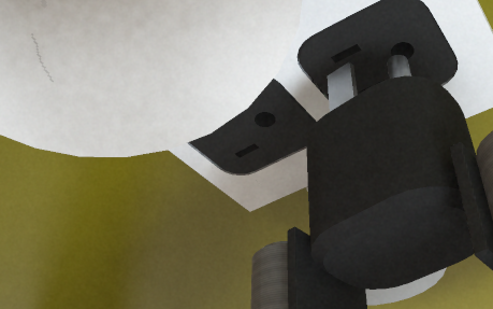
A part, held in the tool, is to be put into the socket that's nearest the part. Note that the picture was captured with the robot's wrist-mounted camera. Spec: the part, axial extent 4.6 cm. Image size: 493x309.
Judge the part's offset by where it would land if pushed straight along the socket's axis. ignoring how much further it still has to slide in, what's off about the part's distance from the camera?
it's too far
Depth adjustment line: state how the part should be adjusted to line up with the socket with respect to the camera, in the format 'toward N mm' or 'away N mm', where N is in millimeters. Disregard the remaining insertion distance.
toward 1 mm
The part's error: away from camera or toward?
Away from the camera.
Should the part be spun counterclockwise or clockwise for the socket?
Clockwise
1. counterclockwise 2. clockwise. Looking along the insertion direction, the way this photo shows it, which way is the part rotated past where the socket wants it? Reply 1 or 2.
1
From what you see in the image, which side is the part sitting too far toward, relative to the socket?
The left
